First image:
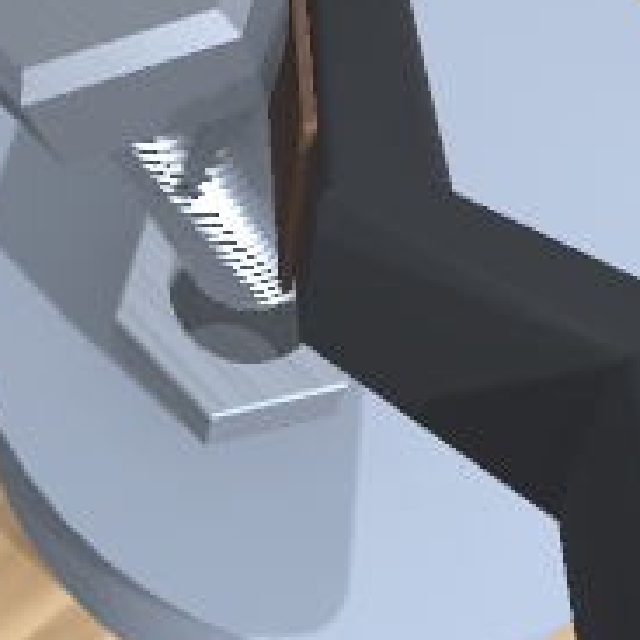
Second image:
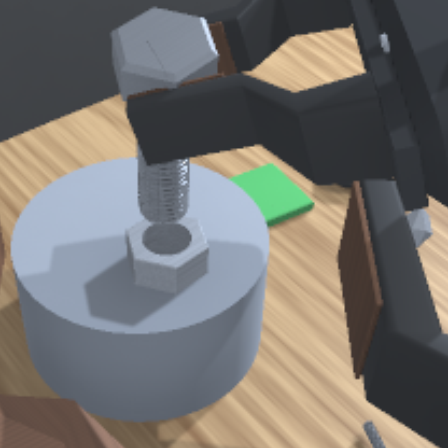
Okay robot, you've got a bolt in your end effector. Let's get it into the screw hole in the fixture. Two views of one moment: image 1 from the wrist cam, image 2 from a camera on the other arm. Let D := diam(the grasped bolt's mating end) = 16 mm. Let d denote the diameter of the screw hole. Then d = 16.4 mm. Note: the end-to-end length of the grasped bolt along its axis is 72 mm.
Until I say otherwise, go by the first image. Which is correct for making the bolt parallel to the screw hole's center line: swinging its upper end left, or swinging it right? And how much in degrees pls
Right, 13°
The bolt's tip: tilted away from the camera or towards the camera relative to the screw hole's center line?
Away
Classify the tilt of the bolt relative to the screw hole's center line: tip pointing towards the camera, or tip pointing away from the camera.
Away
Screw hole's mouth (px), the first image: (248, 285)
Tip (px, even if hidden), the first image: (258, 233)
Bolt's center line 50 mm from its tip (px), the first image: (152, 29)
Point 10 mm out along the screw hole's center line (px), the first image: (255, 254)
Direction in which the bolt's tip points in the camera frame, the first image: [0.22, 0.42, 0.88]
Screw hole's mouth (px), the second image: (166, 238)
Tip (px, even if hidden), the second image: (163, 206)
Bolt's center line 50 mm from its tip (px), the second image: (163, 98)
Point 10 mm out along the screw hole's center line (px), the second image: (166, 215)
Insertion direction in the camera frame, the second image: [0.00, 0.74, 0.68]
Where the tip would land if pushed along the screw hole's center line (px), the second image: (163, 238)
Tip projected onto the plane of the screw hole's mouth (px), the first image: (248, 276)
